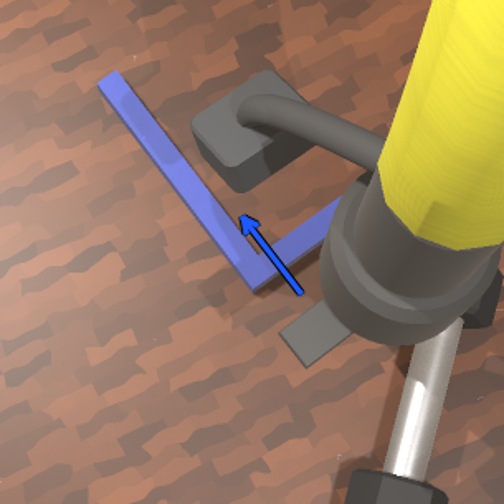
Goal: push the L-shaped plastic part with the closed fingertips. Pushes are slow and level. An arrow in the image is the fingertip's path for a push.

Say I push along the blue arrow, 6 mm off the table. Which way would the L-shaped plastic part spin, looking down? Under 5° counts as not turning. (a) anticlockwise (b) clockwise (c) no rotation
c
